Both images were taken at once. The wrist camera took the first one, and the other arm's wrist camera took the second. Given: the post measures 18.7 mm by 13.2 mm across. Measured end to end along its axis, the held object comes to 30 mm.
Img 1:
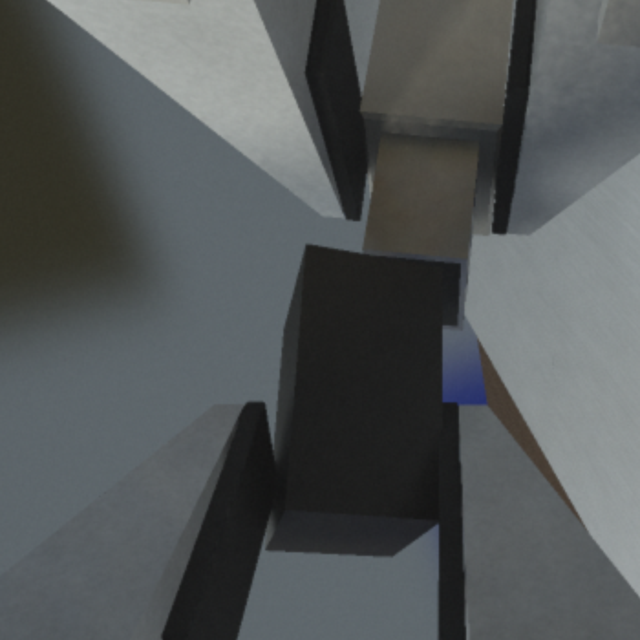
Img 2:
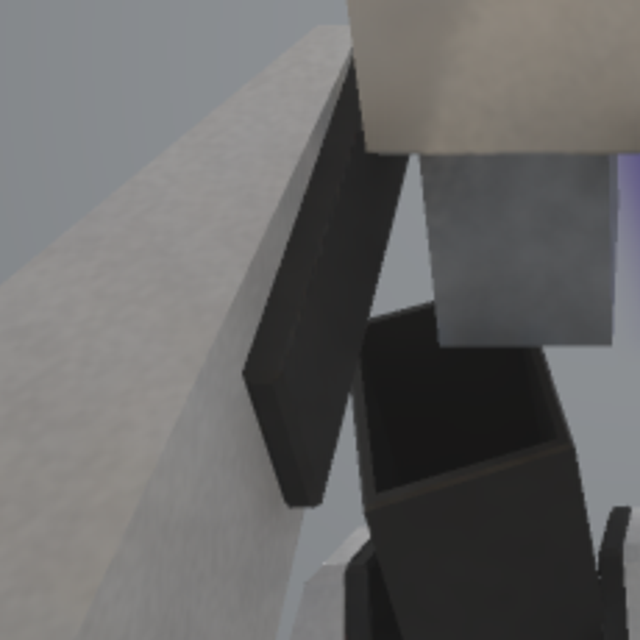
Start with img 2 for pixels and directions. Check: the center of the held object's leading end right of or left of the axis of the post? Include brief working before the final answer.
Leading end at (449, 378), post at (536, 269)
Gap along the axis ≈ 5.7 mm
Pushed straight on, it lands at (444, 323)
Its miss has a component of 96.7 px left
Scale that way ≈ 12.53 px/mm
Offset = 96.7 / 12.53 = 7.7 mm
So: Left

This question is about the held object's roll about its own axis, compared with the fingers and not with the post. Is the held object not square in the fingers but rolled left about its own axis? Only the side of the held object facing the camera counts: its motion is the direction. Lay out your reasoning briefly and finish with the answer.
Across its leading end, its midline runs from (351, 406) to (544, 351)
Square in the fingers, that would run from (354, 385) to (546, 371)
So it's rolled about 17° right
So: No

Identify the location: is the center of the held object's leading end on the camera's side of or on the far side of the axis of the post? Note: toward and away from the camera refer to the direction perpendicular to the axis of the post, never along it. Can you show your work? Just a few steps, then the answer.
Img 2: leading end at (449, 378), post at (536, 269)
Img 1: leading end at (357, 299), post at (416, 293)
Let g be the gap along the axis, d the offset away from img 2's camera, and s the offset to the right in img 2
s ≈ -7.7 mm
In img 2 it looks 8.1 mm out along the axis: 0.79 g - 0.61 d - 0.03 s = 8.1
In img 1 it looks 1.7 mm out along the axis: 0.86 g + 0.51 d + 0.04 s = 1.7
Solving: g = 5.6 mm, d = -5.6 mm
So: Camera's side

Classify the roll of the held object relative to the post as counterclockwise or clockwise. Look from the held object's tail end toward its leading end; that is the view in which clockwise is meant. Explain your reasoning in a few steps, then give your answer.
Across its leading end, its midline runs from (351, 406) to (544, 351)
Matched to the post, that would run from (354, 385) to (546, 371)
So it's rolled about 17° clockwise
So: Clockwise
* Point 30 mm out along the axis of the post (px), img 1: (389, 506)
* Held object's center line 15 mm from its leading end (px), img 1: (352, 411)
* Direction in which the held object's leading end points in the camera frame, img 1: [-0.01, -0.93, 0.36]
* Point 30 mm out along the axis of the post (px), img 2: (551, 522)
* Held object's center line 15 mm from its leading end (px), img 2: (481, 507)
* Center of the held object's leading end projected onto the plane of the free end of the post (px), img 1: (363, 260)

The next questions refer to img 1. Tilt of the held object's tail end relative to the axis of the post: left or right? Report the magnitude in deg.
6° right

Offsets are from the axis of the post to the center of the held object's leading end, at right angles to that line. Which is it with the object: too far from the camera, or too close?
Too close to the camera, 5.8 mm.

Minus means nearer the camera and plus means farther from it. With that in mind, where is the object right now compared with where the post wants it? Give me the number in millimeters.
-5.8 mm

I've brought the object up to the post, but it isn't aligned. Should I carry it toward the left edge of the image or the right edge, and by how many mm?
The right edge, 7.5 mm
